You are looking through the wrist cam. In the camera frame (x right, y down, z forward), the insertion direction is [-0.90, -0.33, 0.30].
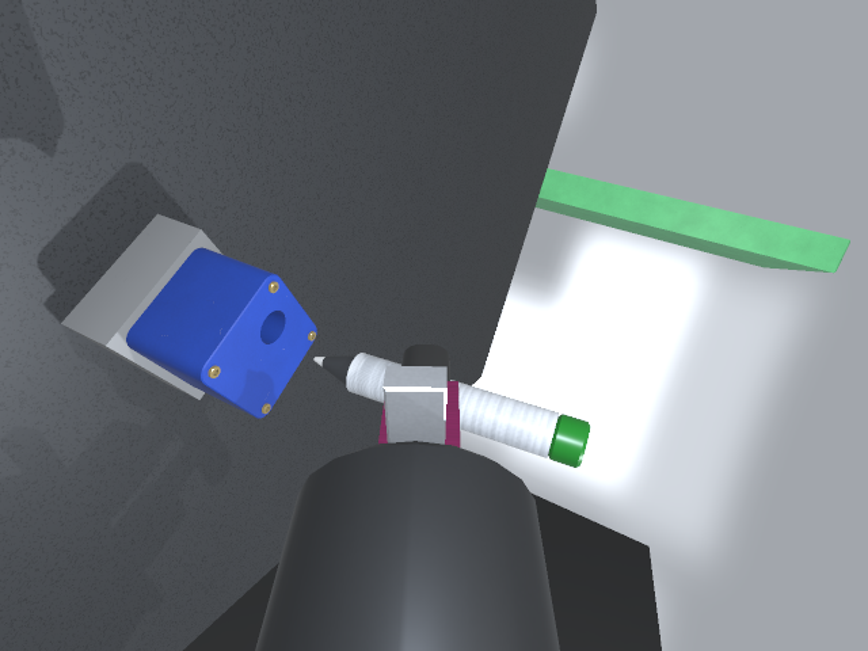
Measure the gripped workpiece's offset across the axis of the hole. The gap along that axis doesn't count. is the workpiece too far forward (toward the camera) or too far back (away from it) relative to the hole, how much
too far forward, 23 mm
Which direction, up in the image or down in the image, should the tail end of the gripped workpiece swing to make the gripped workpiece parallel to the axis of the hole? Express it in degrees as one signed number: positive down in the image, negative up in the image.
5
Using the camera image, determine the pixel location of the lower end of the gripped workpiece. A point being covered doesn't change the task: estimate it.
(314, 358)
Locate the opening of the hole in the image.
(273, 327)
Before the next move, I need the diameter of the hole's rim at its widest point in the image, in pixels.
36 px
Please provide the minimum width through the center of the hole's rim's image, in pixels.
21 px
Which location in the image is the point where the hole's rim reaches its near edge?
(263, 322)
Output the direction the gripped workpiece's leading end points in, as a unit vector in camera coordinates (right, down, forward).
[-0.92, -0.25, 0.30]
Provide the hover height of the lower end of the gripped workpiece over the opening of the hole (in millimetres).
37 mm
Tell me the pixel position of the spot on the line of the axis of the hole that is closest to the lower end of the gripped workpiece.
(346, 357)
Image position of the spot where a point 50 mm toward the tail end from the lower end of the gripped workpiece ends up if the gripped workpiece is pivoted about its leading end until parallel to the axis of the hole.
(441, 412)
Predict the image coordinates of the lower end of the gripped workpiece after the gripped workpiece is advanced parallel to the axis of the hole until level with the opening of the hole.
(234, 324)
